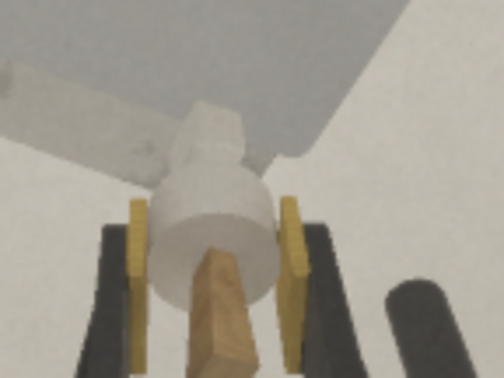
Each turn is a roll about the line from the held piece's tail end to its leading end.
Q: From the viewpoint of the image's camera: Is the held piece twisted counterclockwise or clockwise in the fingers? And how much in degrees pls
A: Clockwise, 23 degrees
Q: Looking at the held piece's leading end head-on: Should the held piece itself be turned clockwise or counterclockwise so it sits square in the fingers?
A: Clockwise
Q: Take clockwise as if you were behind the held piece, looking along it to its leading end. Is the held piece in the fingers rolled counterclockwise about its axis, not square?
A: No
